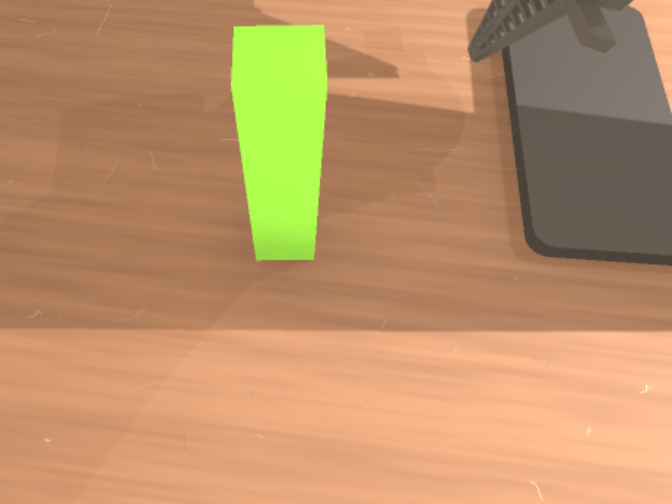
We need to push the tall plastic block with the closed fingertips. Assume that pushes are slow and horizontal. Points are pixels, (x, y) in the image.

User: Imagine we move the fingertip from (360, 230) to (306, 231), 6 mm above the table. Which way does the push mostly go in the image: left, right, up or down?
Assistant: left

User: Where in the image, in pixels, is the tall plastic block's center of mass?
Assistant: (282, 168)

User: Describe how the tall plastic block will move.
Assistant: It slides along with almost no turn.
